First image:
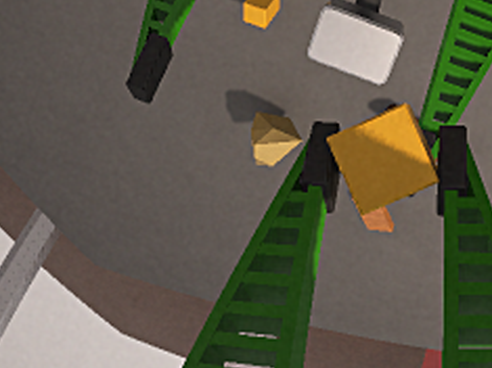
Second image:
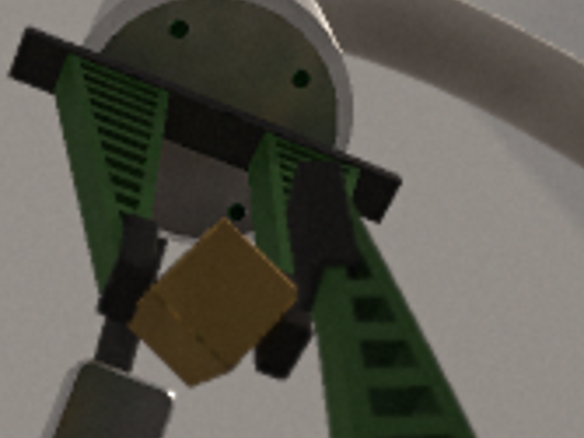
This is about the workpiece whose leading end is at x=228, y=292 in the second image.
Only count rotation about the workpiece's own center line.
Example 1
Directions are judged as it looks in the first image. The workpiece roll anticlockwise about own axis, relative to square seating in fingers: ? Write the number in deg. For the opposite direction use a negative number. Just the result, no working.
25
